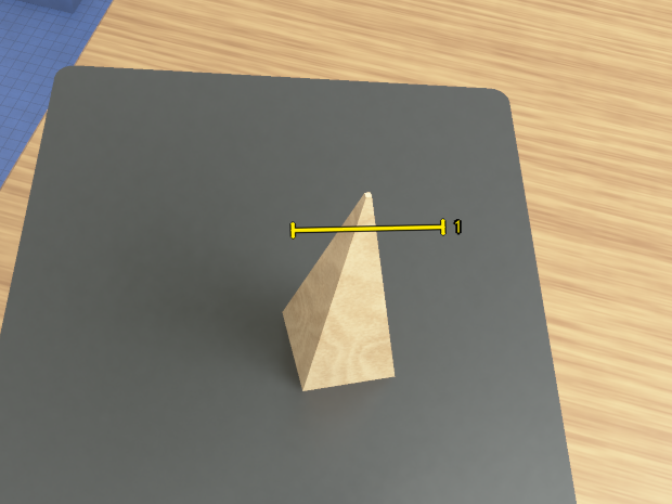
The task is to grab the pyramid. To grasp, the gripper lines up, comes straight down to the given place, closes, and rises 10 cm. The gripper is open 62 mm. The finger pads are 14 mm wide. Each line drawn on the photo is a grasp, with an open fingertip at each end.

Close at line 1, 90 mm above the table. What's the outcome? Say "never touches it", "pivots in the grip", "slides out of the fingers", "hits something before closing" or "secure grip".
secure grip
